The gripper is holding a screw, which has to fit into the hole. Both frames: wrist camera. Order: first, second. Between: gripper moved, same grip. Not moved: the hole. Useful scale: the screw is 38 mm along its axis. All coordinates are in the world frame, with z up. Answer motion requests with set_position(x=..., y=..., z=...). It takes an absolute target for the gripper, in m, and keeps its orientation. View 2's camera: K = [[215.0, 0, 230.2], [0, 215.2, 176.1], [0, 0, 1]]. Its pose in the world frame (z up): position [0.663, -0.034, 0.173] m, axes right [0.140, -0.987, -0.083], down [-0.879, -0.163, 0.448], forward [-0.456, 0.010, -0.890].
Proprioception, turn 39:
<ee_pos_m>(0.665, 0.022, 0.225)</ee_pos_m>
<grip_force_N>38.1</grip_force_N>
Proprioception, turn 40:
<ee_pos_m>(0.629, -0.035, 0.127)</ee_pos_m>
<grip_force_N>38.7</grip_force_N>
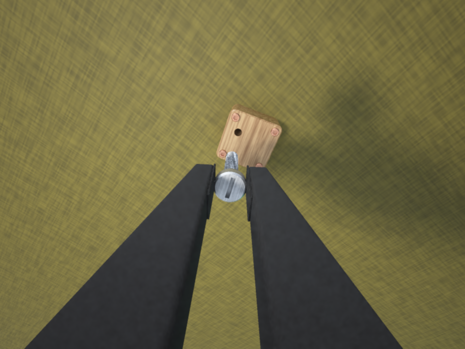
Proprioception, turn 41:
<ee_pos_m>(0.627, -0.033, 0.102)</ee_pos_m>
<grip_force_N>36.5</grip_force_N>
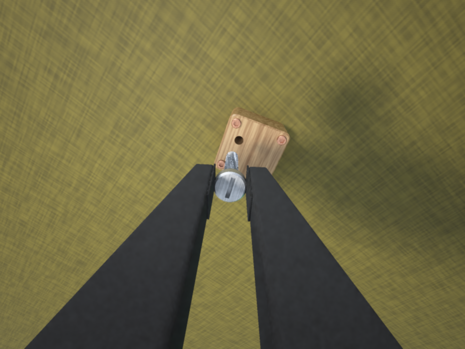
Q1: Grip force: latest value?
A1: 36.5 N
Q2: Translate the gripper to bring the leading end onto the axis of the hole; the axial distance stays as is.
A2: set_position(x=0.623, y=-0.035, z=0.102)
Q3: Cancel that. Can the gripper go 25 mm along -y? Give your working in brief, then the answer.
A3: Now at (0.627, -0.033, 0.102)
Move by (0.000, -0.025, 0.000)
x: 0.627 + 0.000 = 0.627
y: -0.033 - 0.025 = -0.058
z: 0.102 + 0.000 = 0.102
Final answer: set_position(x=0.627, y=-0.058, z=0.102)
